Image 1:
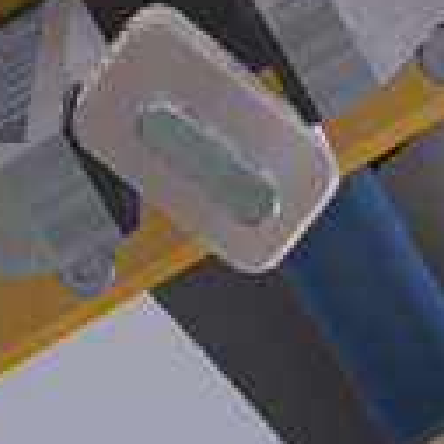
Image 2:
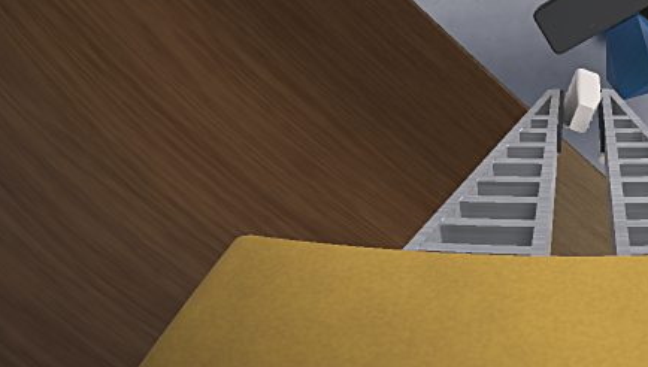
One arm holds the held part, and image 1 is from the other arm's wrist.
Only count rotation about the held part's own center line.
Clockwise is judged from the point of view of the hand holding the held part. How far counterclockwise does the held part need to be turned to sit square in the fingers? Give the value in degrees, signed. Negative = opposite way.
+21
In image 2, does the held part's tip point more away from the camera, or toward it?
away
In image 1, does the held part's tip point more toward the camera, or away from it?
toward
